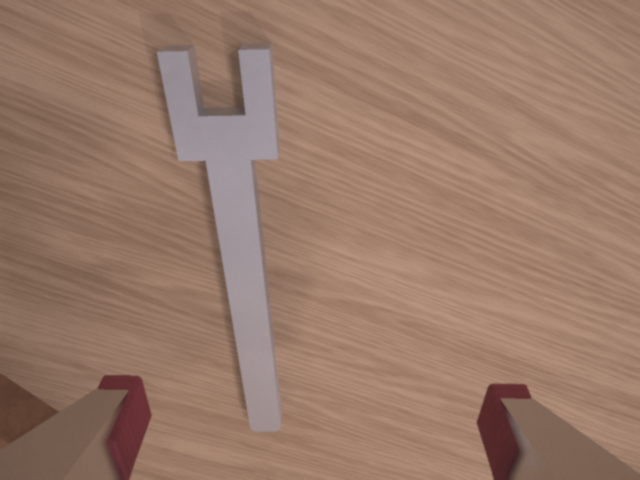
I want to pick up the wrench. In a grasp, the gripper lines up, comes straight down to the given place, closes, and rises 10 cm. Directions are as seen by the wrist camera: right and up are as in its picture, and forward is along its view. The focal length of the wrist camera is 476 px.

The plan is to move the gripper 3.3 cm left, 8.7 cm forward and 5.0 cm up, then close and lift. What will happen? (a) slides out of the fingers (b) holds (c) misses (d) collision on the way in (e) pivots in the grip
b

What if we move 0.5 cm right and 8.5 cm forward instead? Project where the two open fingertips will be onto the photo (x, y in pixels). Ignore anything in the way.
(231, 330) and (425, 335)

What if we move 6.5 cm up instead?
(147, 135) and (481, 143)

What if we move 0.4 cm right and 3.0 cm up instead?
(162, 275) and (495, 283)

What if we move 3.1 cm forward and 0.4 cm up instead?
(183, 351) and (447, 357)
